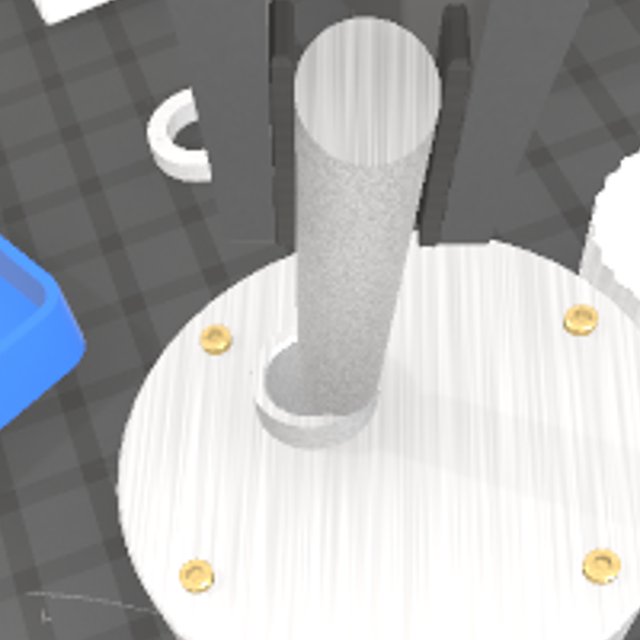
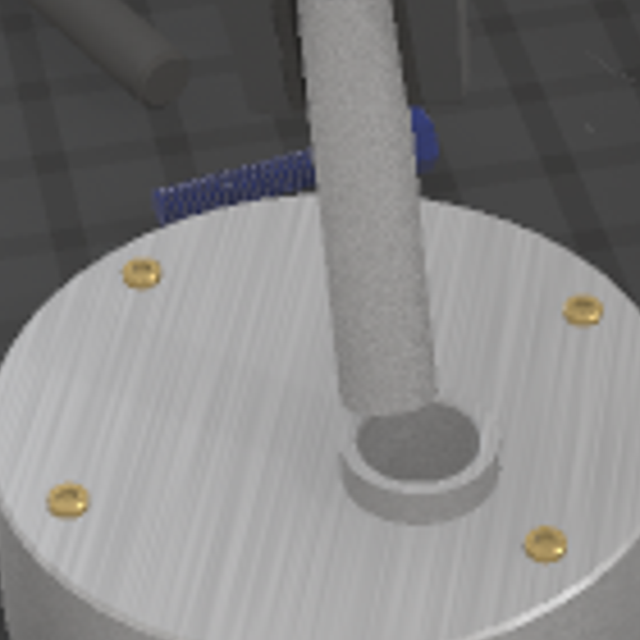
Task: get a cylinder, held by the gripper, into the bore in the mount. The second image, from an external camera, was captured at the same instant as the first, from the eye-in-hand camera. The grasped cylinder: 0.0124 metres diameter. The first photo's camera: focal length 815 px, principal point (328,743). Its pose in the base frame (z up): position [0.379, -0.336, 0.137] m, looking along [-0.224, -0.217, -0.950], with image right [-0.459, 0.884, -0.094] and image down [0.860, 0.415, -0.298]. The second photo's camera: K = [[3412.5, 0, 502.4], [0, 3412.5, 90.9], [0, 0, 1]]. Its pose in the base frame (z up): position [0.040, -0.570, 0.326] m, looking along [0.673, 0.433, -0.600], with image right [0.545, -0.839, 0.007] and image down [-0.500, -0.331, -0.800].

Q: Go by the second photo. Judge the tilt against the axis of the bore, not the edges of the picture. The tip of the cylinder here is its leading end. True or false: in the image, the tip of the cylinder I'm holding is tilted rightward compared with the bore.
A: True
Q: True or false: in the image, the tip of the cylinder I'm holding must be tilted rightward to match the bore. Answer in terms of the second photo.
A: False
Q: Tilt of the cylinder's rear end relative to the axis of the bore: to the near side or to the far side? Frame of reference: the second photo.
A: far side
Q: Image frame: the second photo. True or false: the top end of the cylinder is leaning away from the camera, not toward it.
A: True
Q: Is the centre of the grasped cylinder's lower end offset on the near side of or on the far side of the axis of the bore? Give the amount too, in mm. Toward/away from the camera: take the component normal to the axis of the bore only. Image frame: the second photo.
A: far side, 4.2 mm
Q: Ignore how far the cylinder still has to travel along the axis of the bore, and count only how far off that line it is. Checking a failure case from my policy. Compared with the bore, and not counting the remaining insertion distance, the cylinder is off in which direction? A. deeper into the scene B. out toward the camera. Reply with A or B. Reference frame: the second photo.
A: A
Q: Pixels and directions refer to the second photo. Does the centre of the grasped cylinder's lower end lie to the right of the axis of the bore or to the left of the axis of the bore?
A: left
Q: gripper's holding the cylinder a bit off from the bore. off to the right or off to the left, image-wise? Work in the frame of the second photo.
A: to the left
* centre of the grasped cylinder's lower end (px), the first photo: (338,374)
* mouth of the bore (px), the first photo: (313,373)
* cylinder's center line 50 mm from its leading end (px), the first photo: (363,130)
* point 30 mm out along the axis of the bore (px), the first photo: (285,194)
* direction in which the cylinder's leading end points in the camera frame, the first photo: [-0.03, -0.01, 1.00]
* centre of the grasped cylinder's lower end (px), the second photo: (388,395)
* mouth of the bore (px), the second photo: (419,438)
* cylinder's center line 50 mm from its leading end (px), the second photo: (350,18)
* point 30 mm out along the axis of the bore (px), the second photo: (417,255)
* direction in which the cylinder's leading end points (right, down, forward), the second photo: [0.08, 0.95, 0.31]
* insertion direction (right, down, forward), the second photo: [-0.01, 0.80, 0.60]
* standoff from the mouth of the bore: 3.5 mm
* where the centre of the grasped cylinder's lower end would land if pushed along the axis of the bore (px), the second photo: (389,416)
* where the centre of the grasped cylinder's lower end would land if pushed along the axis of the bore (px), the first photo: (340,391)
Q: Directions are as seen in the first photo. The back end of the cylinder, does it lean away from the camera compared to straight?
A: No
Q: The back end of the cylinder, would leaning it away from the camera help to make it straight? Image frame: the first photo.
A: Yes
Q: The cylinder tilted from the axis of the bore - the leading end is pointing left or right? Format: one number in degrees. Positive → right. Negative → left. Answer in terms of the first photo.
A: -5
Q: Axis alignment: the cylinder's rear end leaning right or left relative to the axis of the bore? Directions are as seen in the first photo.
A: right
